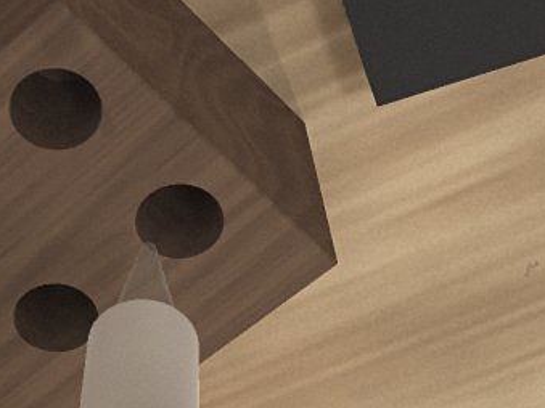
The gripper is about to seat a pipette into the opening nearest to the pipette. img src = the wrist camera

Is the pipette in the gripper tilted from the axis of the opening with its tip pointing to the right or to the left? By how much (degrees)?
2° right
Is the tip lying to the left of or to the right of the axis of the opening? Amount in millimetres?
4.6 mm left
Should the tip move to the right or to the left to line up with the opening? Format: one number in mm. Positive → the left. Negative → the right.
-4.6
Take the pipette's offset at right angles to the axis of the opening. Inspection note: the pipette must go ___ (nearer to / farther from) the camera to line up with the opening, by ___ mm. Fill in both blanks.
Farther from, 1.8 mm
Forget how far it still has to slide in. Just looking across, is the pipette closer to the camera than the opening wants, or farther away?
closer
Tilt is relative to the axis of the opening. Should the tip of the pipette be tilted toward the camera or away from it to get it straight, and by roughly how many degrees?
Toward the camera, 2°
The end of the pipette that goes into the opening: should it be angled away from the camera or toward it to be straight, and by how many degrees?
Toward the camera, 2°
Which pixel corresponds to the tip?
(148, 248)
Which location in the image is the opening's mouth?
(179, 221)
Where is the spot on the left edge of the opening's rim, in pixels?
(135, 223)
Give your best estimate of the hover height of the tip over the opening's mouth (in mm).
9.2
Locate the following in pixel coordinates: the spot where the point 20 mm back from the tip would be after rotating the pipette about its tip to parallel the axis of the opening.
(149, 337)
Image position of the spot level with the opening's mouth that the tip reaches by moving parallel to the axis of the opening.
(148, 212)
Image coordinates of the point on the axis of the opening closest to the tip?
(181, 257)
